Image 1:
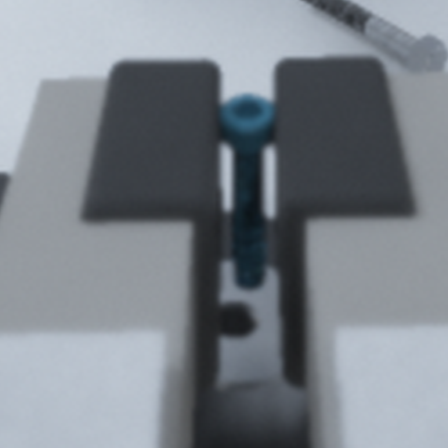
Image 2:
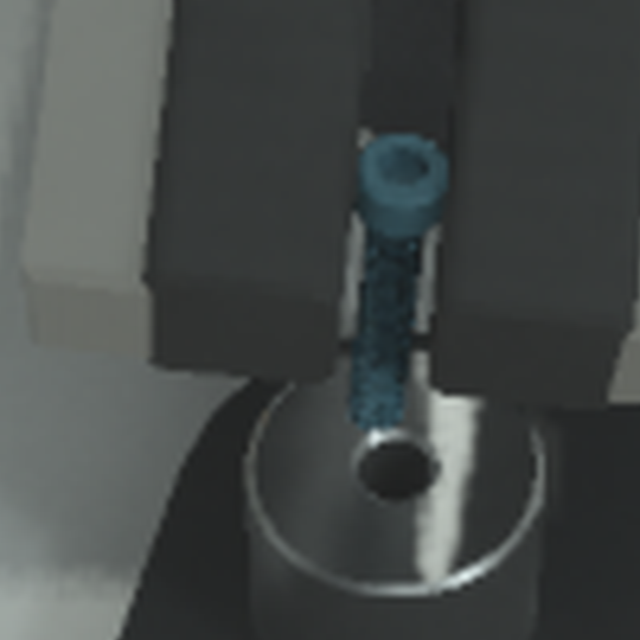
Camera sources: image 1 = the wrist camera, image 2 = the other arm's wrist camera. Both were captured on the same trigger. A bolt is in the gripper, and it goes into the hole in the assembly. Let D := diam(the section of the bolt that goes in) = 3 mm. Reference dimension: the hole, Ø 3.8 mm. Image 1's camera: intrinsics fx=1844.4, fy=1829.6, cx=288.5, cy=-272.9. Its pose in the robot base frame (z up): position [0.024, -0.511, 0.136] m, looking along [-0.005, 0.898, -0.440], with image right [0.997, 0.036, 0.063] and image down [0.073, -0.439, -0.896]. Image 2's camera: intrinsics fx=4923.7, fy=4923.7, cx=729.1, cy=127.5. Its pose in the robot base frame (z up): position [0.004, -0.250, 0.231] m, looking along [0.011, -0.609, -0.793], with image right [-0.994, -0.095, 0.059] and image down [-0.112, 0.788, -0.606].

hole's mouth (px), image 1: (234,319)
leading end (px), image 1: (249,279)
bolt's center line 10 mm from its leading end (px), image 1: (248,194)
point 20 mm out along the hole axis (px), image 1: (246,138)
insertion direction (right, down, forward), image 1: [-0.06, 0.90, 0.44]
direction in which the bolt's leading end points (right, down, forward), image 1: [0.00, 0.87, 0.50]
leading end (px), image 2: (375,410)
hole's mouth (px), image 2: (395,465)
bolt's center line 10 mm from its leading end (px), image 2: (389,287)
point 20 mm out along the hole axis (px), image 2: (397,237)
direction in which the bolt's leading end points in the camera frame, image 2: [-0.12, 0.65, 0.75]
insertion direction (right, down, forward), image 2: [-0.06, 0.61, 0.79]
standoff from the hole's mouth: 4.8 mm
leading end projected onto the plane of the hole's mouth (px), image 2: (375,462)
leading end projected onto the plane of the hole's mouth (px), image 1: (246,321)
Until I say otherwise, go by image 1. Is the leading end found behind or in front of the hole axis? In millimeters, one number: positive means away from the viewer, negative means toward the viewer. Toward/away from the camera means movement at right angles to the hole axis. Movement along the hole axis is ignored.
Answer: -0.1
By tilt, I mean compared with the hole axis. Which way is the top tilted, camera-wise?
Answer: Toward the camera.
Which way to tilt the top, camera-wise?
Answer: Away from the camera.
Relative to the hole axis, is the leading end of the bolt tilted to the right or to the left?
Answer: right
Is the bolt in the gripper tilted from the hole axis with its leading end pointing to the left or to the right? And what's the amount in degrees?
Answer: 3.3 degrees right
